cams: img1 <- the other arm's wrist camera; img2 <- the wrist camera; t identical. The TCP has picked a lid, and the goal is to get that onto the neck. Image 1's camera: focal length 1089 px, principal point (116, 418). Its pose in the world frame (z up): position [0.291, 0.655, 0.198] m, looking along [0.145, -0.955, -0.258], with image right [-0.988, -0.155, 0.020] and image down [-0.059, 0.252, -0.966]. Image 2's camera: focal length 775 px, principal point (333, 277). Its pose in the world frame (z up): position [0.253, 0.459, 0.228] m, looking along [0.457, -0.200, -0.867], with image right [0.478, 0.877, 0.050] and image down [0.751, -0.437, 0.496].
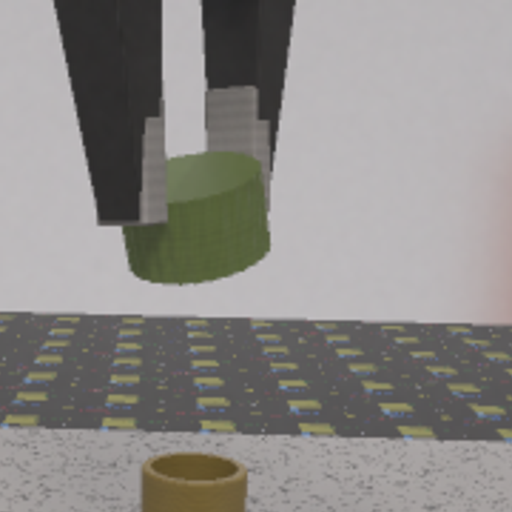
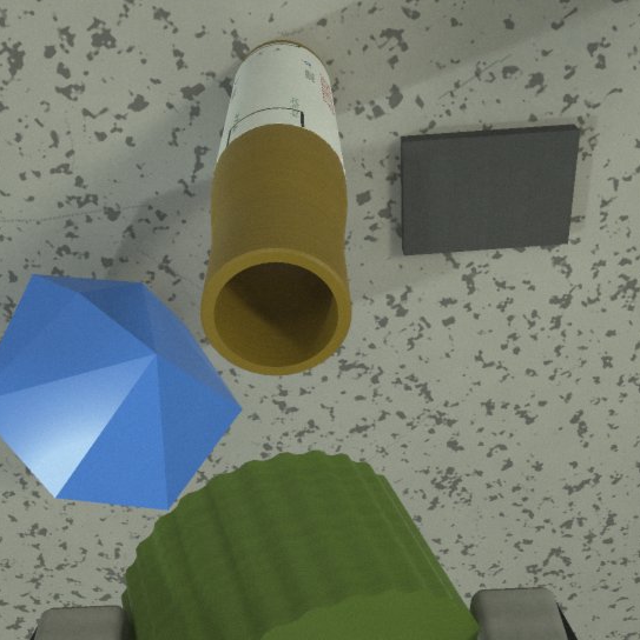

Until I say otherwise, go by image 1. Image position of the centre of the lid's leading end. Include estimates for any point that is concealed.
(199, 254)
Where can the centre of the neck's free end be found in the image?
(194, 466)
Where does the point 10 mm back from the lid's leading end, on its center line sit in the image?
(192, 209)
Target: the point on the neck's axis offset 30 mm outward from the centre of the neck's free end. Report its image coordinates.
(199, 333)
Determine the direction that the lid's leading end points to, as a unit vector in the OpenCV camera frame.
[0.18, 0.85, 0.49]
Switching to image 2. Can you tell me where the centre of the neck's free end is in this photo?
(276, 316)
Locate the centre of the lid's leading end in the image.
(270, 564)
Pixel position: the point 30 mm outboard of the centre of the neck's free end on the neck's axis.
(272, 449)
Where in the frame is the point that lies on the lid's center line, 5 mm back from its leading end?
(285, 603)
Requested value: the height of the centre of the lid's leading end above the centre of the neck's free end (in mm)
46.6
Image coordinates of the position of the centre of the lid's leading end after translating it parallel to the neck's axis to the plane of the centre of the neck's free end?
(276, 321)
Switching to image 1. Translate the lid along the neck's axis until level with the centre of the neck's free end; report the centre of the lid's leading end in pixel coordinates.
(191, 466)
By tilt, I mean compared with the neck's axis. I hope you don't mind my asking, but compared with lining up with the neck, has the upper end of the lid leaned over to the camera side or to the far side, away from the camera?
Camera side
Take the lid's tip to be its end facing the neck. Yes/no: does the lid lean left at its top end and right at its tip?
yes
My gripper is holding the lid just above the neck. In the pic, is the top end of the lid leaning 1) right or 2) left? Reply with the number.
2
